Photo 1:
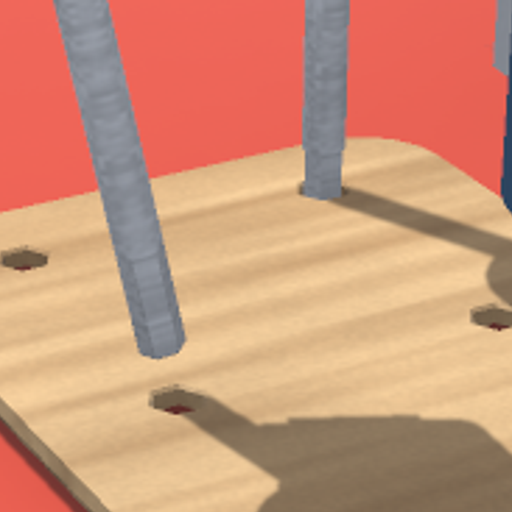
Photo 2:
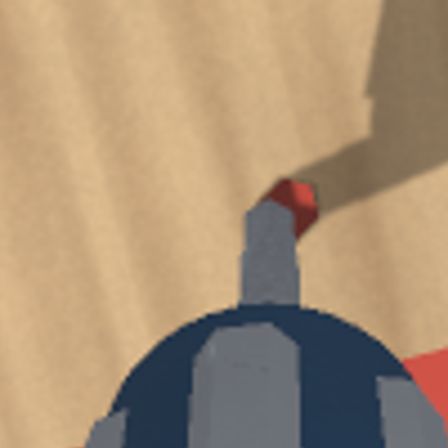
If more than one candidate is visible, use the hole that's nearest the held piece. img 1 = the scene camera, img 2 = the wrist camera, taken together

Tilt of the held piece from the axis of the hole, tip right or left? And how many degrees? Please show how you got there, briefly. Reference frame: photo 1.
Tip at (163, 349)
30 mm back along its center line: (87, 32)
If it were straight, that would be at (158, 28)
The difference has a component of 71.3 px left
At about 11.97 px/mm, that's 71.3 / 11.97 = 6.0 mm
Its back end leans asin(6.0 / 30) = 12° that way, so its tip points right
Answer: right, 12°
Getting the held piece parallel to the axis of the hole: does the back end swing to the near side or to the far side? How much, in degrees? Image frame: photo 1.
near side, 2°
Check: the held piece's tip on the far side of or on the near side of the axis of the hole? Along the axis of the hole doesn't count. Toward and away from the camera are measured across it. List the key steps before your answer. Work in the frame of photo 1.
Tip at (163, 349), hole at (177, 398)
Gap along the axis ≈ 4.1 mm
Pushed straight in, it lands at (164, 389)
Its miss has a component of 9.5 px to the far side
Scale that way ≈ 5.27 px/mm
Offset = 9.5 / 5.27 = 1.8 mm
Answer: far side
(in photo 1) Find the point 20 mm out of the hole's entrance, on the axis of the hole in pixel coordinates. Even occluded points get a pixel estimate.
(175, 193)
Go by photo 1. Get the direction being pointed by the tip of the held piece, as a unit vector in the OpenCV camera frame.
[0.22, 0.81, 0.54]
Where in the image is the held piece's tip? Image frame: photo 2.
(269, 225)
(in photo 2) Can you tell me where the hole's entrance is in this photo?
(290, 210)
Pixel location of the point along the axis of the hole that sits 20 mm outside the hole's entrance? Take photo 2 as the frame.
(314, 234)
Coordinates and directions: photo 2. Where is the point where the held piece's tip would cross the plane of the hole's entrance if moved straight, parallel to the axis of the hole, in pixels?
(265, 221)
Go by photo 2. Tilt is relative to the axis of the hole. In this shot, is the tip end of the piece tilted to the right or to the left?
It's tilted to the right.
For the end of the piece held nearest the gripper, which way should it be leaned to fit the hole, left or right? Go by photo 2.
right
